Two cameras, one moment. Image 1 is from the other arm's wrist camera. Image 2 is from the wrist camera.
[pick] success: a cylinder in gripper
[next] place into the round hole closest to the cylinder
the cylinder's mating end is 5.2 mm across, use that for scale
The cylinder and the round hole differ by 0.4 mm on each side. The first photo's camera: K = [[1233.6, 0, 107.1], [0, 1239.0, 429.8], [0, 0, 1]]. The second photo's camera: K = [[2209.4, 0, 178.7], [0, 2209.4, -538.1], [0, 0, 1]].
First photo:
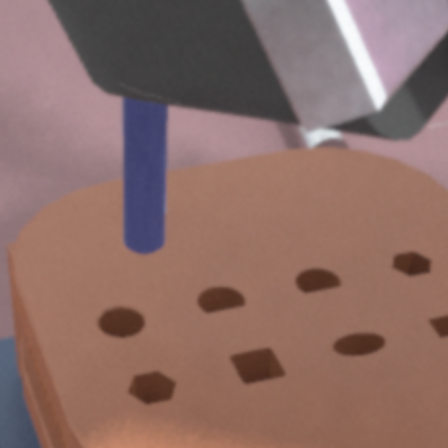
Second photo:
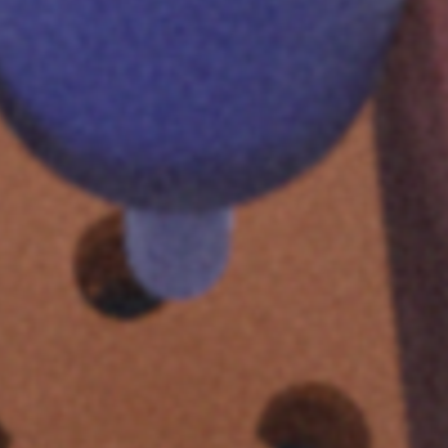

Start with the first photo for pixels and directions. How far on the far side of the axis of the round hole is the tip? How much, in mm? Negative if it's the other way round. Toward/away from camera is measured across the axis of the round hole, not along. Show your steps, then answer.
The first photo: tip at x=144, y=245, round hole at x=121, y=321
The second photo: tip at x=179, y=249, round hole at x=125, y=264
Let g be the gap along the axis, d the offset away from the first photo's camera, and s the offset to the right in the first photo
s ≈ 2.9 mm
In the first photo it looks 9.4 mm out along the axis: 0.77 g + 0.64 d - 0.01 s = 9.4
In the second photo it looks 2.8 mm across the axis (right is positive): 0.91 d + 0.42 s = 2.8
Solving: g = 10.8 mm, d = 1.7 mm
So: 1.7
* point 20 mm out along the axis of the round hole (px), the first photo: x=120, y=190
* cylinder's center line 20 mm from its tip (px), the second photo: x=179, y=144
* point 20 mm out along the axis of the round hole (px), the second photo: x=117, y=171
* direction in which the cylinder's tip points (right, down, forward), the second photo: [0.00, 0.53, 0.85]
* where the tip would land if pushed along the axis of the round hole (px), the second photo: x=179, y=294
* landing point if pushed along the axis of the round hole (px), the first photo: x=143, y=312
